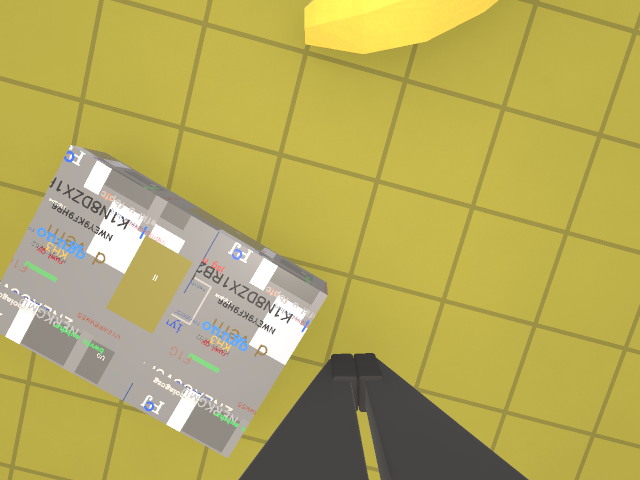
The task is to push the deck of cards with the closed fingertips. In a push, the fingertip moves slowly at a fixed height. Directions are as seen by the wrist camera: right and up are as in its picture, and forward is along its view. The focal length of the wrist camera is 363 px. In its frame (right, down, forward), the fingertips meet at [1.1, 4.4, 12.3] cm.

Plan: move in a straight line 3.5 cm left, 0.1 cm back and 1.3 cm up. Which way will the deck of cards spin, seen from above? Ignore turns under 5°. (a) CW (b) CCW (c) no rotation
c

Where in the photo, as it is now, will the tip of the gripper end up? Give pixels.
[250, 331]

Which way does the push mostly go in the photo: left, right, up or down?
left
